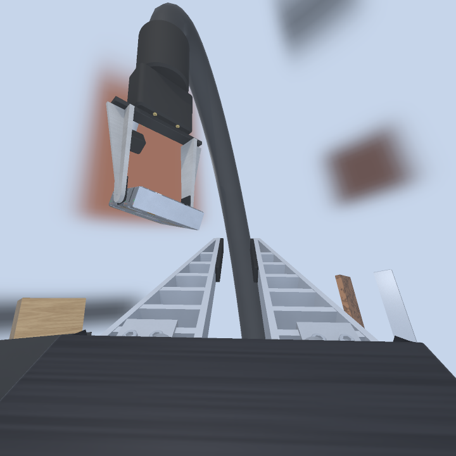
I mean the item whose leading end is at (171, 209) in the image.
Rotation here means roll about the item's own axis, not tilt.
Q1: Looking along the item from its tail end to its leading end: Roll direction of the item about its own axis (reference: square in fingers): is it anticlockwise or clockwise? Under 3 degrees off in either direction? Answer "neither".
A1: anticlockwise

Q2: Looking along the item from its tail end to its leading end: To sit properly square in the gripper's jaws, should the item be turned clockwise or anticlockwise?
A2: clockwise
